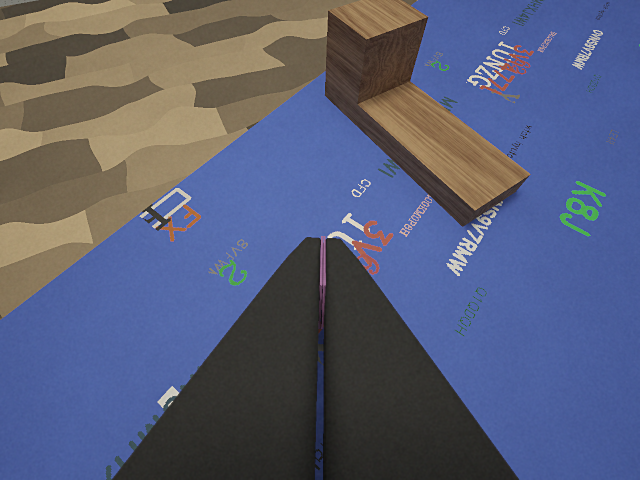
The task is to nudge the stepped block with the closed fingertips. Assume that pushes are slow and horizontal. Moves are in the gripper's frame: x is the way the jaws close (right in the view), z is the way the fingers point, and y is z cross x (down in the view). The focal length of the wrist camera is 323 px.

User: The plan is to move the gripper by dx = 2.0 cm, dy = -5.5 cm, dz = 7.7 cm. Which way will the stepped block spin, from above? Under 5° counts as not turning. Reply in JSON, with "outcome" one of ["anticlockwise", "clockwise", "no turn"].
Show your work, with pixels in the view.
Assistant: The push goes from (322, 254) to (365, 100).
In the view, it goes mostly up.
The center of mass is at (397, 97). Projected to the push's height, it's at (394, 110).
The push's line passes left of the center of mass.
Pushing up, left of the center of mass, turns it clockwise.
Answer: {"outcome": "clockwise"}

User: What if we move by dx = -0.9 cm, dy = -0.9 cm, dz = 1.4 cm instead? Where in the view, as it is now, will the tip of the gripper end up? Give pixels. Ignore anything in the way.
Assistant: (301, 220)

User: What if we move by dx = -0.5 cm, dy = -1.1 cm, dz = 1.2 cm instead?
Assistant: (311, 216)
